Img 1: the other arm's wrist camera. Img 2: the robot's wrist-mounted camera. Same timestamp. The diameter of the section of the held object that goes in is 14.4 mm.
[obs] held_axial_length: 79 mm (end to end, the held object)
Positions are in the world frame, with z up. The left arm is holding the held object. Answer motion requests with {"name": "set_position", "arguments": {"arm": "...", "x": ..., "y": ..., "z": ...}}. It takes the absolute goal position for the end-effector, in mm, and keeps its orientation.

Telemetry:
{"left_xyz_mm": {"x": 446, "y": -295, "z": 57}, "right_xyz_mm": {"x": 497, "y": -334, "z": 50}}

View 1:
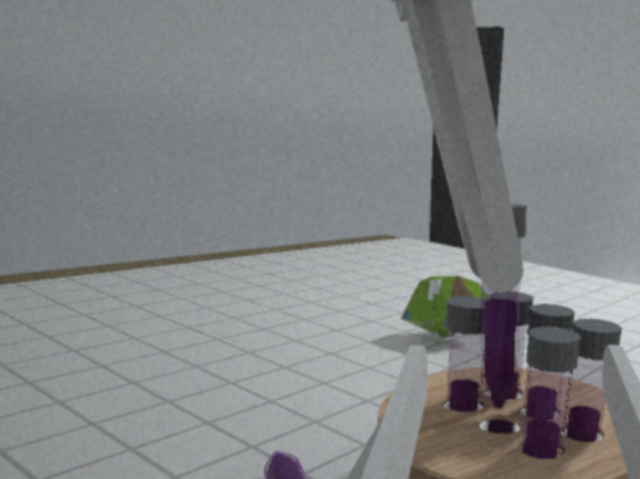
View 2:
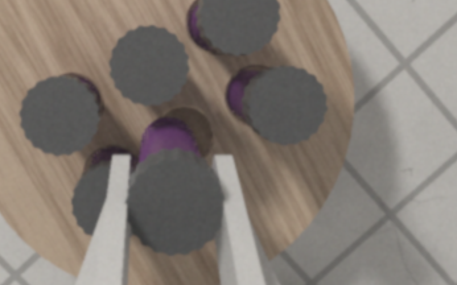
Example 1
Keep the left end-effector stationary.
{"name": "set_position", "arguments": {"arm": "left", "x": 446, "y": -295, "z": 57}}
